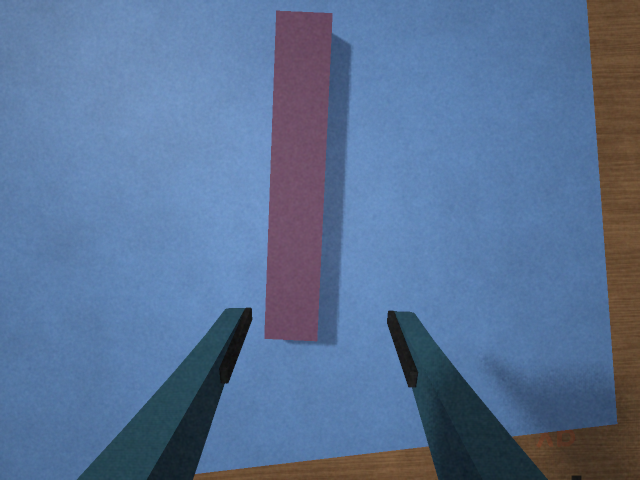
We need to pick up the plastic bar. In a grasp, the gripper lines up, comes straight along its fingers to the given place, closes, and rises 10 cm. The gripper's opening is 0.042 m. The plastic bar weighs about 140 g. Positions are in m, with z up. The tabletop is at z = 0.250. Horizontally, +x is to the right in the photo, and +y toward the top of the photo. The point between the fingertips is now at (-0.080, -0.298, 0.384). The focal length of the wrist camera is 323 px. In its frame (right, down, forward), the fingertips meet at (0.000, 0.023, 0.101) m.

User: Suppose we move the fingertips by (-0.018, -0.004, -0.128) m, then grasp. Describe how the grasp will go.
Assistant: It's held firmly, and lifts cleanly.

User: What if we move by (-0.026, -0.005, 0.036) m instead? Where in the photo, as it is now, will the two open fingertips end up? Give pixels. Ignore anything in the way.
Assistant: (86, 389) and (294, 394)

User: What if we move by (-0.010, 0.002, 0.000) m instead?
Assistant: (219, 306) and (354, 309)

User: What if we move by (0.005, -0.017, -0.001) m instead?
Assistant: (270, 365) and (402, 368)

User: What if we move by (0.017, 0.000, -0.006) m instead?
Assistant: (308, 307) and (435, 310)

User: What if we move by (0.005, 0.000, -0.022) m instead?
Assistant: (277, 296) and (387, 298)

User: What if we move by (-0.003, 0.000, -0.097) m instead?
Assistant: (280, 267) and (349, 268)

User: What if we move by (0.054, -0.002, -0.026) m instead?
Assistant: (403, 300) and (510, 302)
